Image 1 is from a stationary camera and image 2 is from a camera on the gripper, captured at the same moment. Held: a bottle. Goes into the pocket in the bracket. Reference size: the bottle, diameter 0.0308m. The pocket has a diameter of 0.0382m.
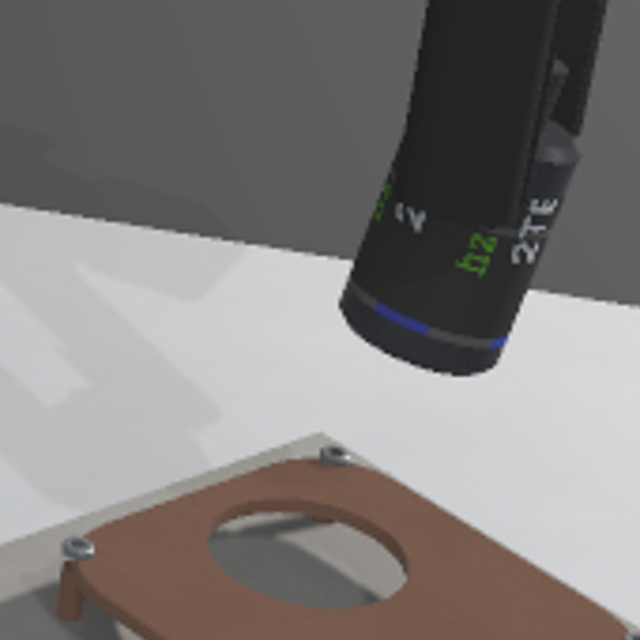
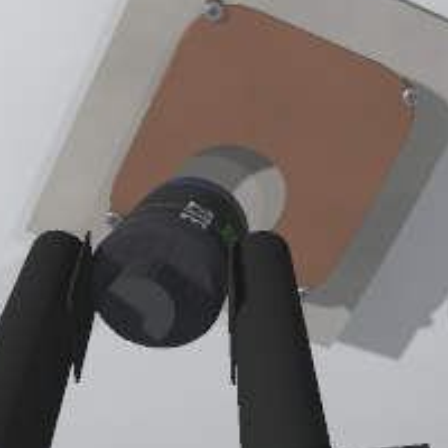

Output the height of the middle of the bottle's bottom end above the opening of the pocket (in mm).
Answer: 43.7 mm
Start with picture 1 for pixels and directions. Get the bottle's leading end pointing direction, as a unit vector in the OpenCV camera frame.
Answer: [-0.30, 0.91, 0.29]
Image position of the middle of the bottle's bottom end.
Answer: (414, 341)
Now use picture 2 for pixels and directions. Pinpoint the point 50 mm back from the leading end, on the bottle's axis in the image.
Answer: (147, 297)
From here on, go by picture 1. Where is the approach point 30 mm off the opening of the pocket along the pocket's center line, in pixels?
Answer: (331, 412)
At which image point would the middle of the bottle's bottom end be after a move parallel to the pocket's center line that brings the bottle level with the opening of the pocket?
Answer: (376, 544)
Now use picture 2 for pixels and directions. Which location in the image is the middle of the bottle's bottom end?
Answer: (193, 229)
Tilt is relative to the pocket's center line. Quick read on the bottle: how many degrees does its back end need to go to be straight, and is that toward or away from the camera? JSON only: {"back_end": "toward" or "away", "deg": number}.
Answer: {"back_end": "away", "deg": 8.6}
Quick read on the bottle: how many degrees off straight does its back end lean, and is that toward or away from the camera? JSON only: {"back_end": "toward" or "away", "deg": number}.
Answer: {"back_end": "toward", "deg": 8.6}
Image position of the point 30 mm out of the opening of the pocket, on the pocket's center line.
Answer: (230, 240)
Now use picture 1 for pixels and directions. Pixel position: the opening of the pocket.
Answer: (307, 551)
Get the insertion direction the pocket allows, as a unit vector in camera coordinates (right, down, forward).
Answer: [-0.10, 0.91, 0.40]
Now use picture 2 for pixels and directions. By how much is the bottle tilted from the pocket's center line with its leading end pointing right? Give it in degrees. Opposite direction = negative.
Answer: 10.1
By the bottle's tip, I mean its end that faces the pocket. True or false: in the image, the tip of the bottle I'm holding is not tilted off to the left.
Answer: True
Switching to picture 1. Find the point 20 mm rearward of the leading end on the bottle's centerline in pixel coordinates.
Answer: (452, 244)
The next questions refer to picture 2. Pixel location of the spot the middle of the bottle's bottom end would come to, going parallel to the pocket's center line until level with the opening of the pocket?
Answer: (195, 170)
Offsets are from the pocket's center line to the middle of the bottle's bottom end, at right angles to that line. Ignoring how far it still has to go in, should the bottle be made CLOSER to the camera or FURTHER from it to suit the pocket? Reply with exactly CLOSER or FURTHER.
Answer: FURTHER
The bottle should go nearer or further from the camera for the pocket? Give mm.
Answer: Further, 10.5 mm.
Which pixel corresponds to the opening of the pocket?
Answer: (227, 199)
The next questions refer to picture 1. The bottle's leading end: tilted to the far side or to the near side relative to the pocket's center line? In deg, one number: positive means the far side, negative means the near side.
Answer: -8.0
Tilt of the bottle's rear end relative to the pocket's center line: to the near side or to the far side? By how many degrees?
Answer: far side, 8.0°
